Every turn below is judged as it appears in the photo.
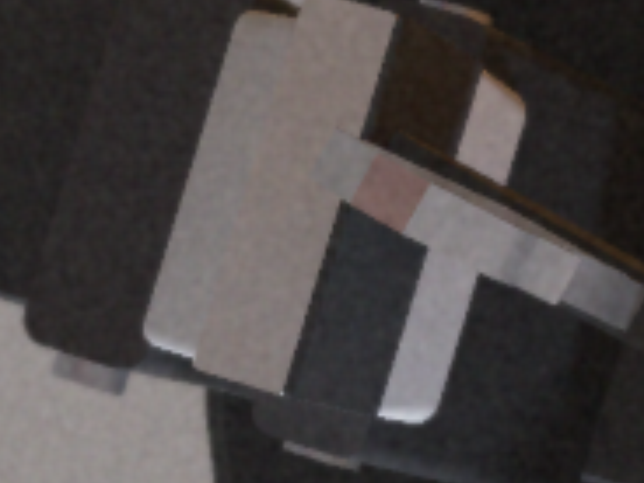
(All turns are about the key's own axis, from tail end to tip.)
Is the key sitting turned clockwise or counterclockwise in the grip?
clockwise

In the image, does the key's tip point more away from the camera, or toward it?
toward
